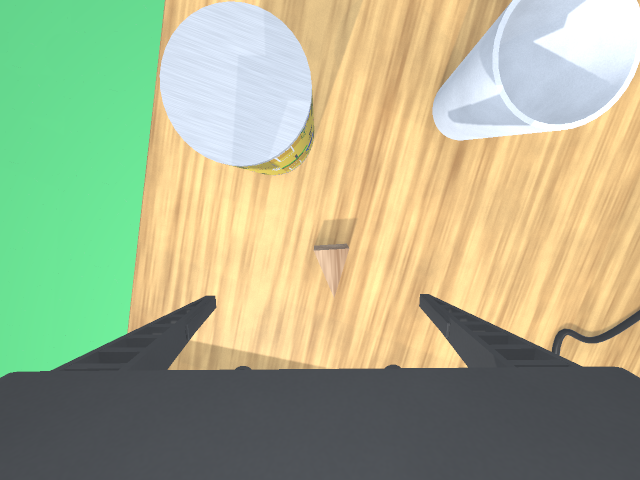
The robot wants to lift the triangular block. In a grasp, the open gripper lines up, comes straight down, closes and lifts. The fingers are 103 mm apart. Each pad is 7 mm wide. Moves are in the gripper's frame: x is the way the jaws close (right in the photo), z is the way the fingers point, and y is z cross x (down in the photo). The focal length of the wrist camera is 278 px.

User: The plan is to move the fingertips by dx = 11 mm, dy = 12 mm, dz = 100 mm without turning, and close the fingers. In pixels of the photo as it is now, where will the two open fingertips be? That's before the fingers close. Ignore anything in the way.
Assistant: (271, 268) and (390, 267)

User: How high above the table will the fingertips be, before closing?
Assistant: 24 mm

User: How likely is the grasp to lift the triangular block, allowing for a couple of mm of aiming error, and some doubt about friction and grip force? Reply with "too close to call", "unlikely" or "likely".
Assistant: unlikely
